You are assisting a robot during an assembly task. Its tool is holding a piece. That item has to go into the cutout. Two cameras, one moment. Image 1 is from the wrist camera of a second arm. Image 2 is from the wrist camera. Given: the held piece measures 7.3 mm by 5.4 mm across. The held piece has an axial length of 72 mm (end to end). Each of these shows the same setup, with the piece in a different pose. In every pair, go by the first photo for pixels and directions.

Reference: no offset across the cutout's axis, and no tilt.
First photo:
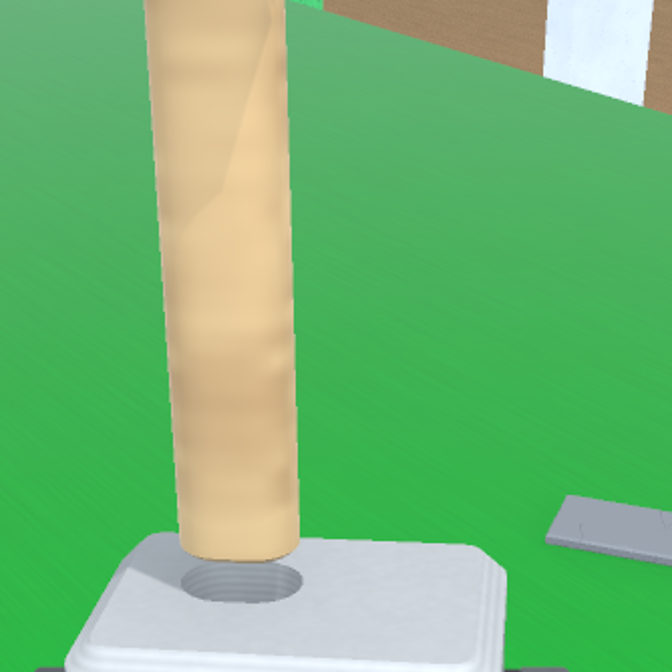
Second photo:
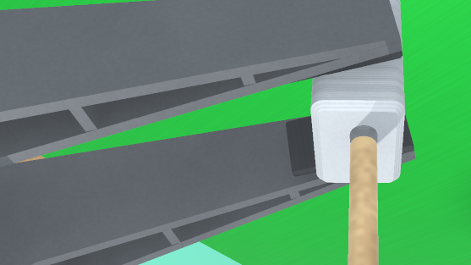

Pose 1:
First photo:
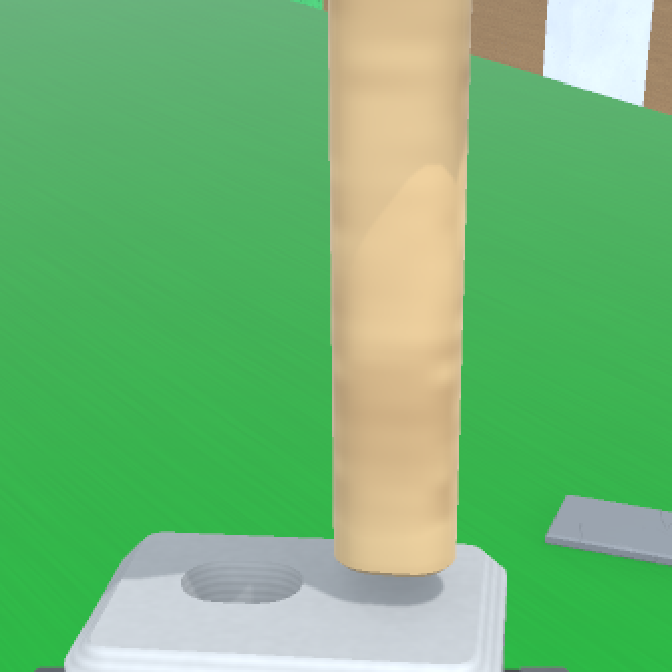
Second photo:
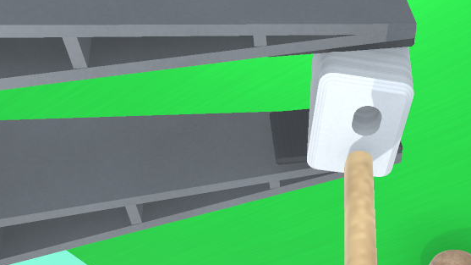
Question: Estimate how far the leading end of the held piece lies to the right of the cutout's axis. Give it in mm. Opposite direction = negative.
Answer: 9
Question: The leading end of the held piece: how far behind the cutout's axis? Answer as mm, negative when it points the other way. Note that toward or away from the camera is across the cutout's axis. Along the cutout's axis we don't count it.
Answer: -1
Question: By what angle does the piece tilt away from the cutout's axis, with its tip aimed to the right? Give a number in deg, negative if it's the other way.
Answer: 0
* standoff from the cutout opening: 2 mm

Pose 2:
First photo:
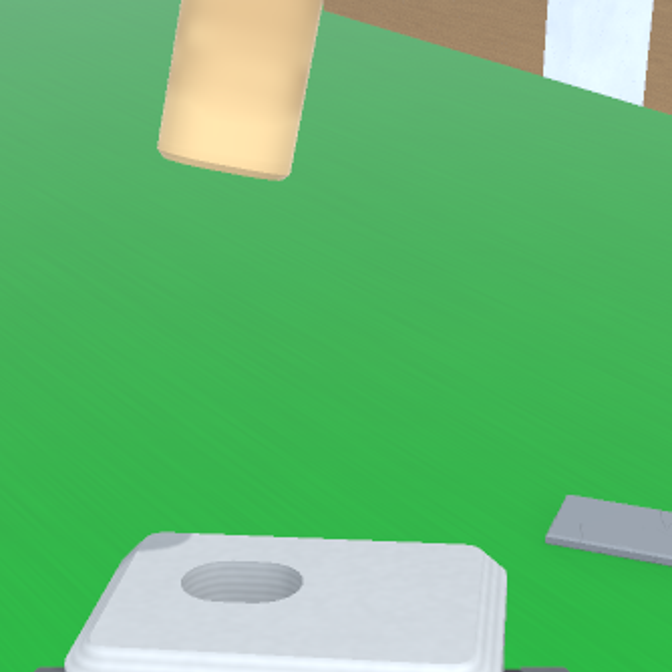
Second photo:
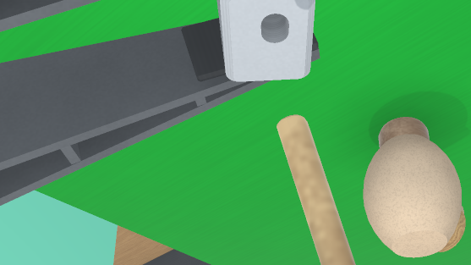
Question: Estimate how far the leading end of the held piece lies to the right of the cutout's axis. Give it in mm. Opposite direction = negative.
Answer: 0
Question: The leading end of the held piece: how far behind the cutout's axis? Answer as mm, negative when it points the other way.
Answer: 0
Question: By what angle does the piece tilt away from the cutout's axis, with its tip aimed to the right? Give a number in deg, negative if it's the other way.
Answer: -13
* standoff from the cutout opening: 25 mm
